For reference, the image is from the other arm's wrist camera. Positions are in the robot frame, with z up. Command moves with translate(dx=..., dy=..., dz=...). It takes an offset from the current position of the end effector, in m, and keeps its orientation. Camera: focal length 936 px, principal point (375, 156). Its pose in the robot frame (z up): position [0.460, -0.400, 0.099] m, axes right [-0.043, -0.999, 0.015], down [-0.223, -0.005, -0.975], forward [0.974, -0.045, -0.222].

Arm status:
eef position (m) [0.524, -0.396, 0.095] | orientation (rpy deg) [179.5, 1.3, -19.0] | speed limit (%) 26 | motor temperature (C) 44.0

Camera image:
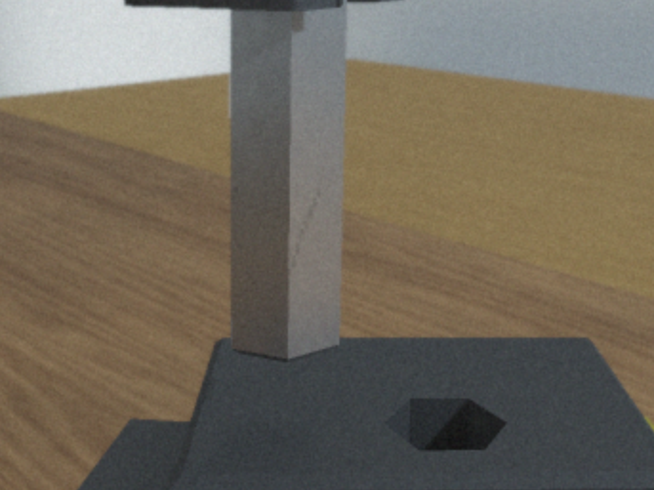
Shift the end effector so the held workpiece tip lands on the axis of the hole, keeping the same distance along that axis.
translate(dx=0.001, dy=-0.012, dz=0.000)
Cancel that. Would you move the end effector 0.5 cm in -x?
translate(dx=-0.005, dy=0.000, dz=0.000)
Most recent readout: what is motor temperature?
44.0 C
